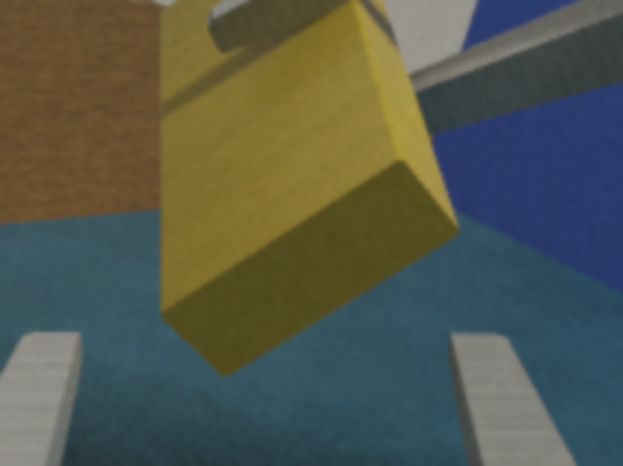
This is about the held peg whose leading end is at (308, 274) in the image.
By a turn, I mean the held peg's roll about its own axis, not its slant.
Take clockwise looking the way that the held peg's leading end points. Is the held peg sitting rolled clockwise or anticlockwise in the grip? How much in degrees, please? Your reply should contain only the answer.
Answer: clockwise, 12.3 degrees
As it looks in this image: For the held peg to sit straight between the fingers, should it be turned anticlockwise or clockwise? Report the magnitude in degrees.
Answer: clockwise, 12.3 degrees
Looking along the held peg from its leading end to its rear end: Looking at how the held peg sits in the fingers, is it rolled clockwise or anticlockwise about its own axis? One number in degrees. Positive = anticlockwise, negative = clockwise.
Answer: +12.3
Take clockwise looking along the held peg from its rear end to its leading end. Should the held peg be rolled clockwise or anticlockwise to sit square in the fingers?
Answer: anticlockwise
